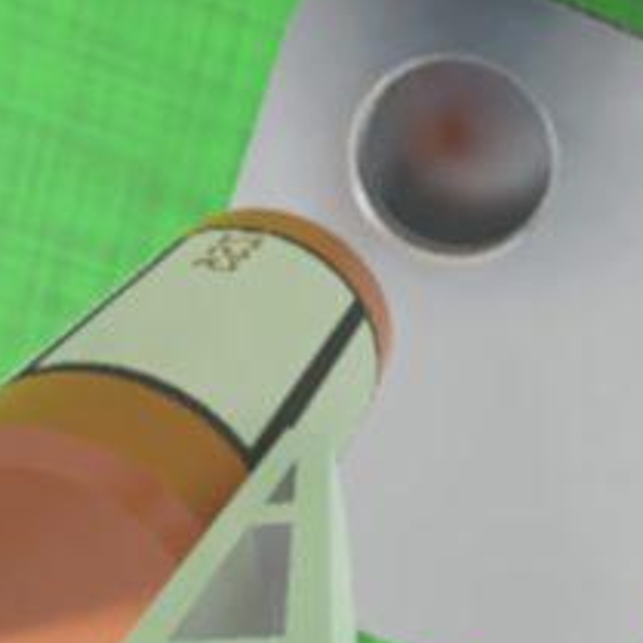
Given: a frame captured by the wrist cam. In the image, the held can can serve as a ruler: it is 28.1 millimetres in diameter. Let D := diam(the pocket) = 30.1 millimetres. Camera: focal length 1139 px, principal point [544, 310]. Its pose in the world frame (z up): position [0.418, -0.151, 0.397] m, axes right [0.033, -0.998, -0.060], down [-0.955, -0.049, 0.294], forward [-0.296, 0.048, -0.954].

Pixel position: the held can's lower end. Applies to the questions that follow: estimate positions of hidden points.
[278, 317]
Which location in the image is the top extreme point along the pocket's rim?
[450, 60]
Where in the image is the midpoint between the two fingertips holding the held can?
[135, 482]
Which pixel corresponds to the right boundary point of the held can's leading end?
[379, 322]
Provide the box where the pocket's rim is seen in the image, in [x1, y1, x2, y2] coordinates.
[354, 60, 552, 258]
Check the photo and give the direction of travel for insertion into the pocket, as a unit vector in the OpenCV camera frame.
[0.06, -0.29, 0.95]
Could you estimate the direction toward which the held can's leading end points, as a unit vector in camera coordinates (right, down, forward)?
[0.12, -0.40, 0.91]
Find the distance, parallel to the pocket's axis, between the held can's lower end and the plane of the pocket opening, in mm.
Can't tell exactly when looking along the axis: about 32 to 51 mm. A look from the side would settle it.
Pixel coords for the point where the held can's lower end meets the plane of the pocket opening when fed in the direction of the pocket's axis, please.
[362, 228]
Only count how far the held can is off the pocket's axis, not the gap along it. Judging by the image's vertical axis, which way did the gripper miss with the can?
Down
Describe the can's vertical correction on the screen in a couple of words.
Move it up
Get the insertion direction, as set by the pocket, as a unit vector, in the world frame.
[0.00, 0.00, -1.00]
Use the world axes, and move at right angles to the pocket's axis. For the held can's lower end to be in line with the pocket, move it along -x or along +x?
+x
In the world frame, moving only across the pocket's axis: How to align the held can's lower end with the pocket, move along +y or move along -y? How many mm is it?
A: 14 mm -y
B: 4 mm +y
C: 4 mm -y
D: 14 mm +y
A
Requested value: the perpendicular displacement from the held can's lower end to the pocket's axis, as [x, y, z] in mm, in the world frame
[10.9, -13.9, 0.0]
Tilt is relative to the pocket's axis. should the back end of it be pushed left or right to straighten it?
right
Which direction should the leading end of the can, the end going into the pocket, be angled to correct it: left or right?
left
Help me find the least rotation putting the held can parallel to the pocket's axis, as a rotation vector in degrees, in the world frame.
[3, 7, 0]
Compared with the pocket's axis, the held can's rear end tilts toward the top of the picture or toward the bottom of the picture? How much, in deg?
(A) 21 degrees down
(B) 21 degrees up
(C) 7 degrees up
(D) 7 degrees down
D
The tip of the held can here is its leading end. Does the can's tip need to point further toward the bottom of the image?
Yes
